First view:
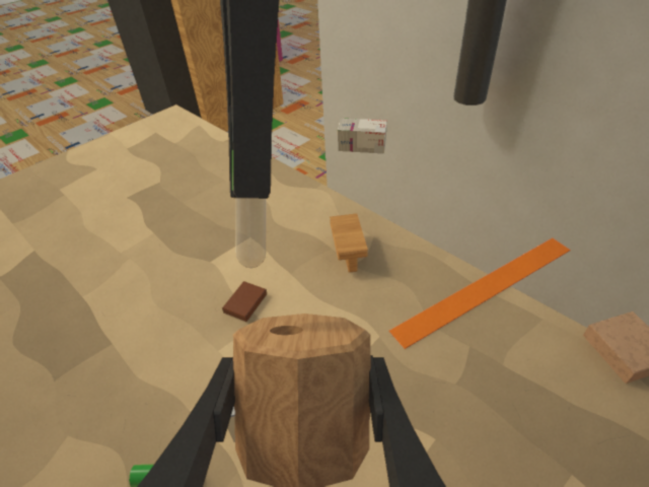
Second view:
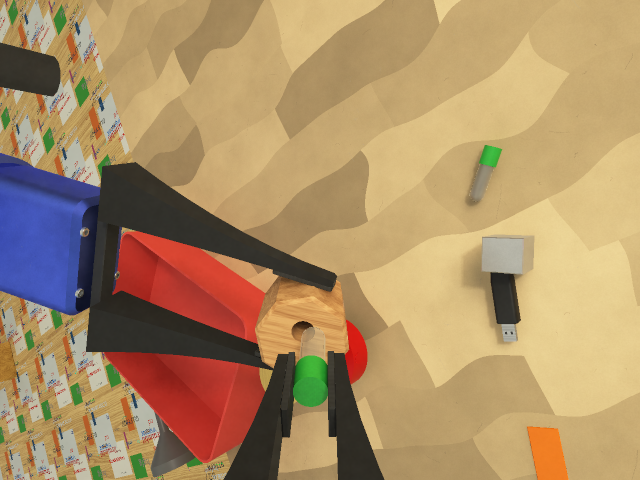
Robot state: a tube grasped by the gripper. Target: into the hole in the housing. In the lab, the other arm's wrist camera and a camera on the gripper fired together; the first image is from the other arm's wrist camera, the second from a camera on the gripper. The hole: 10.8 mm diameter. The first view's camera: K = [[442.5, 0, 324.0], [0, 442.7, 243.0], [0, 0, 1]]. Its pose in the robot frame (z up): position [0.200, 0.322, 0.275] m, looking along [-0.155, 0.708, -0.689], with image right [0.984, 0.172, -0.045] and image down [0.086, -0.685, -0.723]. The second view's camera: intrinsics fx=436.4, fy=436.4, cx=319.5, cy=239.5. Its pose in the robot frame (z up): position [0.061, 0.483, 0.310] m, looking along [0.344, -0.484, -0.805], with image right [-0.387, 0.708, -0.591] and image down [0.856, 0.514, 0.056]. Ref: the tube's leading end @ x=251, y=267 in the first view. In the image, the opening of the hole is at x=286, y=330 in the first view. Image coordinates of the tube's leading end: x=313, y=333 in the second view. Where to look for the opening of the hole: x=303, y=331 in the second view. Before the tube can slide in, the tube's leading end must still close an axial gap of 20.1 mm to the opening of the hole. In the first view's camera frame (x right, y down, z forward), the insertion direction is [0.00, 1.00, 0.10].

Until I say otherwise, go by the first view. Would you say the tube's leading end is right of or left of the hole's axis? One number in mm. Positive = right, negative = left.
-11.1
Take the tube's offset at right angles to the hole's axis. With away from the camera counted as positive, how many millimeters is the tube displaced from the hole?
4.0 mm
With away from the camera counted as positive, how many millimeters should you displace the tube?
-4.0 mm
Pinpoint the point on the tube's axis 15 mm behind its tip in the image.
x=251, y=221
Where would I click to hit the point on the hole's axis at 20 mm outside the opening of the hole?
x=285, y=269
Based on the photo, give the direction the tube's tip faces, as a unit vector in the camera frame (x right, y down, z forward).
[-0.01, 0.99, 0.10]
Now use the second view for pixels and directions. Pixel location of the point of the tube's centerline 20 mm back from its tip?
x=312, y=361
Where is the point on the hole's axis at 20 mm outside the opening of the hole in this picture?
x=301, y=355
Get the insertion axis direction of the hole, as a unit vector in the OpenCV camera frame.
[0.00, -0.30, 0.95]
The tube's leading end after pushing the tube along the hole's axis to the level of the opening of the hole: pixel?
x=314, y=310
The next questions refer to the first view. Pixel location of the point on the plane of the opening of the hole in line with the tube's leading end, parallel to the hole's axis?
x=252, y=327
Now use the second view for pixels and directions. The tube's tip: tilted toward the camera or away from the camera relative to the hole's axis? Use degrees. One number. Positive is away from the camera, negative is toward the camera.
-1
